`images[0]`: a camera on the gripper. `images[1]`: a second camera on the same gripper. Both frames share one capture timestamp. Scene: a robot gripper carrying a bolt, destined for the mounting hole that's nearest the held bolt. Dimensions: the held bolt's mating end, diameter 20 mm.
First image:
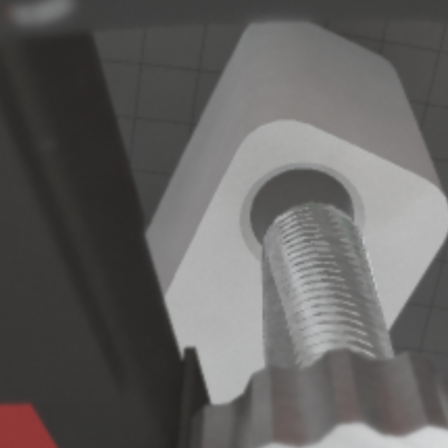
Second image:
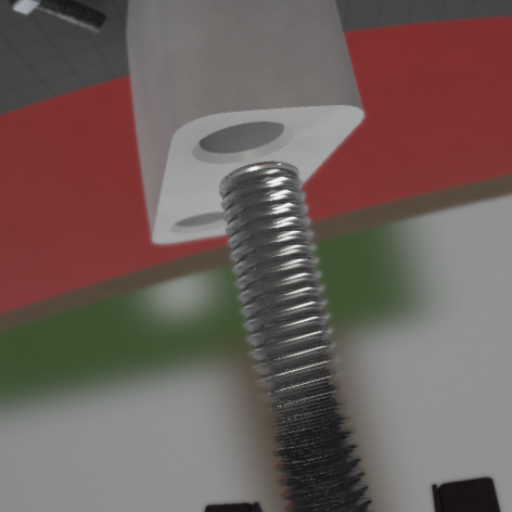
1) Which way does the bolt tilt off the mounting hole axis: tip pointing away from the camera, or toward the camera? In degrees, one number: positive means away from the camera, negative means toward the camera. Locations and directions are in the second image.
+5.3

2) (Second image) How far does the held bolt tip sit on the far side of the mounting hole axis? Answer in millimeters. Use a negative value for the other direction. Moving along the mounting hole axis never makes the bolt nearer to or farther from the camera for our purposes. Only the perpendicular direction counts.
+2

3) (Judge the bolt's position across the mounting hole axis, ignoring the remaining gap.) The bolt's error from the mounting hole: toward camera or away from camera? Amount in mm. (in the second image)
Away from camera, 2 mm.

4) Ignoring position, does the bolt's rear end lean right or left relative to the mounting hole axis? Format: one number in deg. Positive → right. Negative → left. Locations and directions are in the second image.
-0.8

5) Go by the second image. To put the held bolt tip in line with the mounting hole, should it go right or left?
left

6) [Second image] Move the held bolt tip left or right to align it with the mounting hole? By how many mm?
left, 2 mm

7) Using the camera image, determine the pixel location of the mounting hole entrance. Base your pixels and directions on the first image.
(302, 220)

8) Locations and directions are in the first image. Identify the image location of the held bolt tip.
(313, 250)

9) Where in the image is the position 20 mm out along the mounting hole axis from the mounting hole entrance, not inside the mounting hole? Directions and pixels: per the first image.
(306, 265)

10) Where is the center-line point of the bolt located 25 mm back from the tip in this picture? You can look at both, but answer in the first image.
(320, 300)

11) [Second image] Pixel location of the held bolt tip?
(259, 178)

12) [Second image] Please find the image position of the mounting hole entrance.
(243, 144)

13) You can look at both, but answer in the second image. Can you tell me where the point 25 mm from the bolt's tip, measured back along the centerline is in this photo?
(278, 279)

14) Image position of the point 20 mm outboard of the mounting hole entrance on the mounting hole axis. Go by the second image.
(259, 224)

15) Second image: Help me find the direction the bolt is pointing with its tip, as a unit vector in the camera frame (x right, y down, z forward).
[-0.22, -0.97, 0.13]

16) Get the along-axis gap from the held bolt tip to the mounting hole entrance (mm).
9 mm

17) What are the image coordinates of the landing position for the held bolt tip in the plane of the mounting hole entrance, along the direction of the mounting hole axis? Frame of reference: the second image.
(252, 145)

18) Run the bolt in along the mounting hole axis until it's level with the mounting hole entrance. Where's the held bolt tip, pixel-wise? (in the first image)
(311, 231)

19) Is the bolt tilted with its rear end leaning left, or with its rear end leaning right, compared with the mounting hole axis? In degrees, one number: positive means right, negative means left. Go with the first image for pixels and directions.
+0.7

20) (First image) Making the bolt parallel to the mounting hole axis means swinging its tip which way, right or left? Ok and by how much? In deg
right, 0.7°
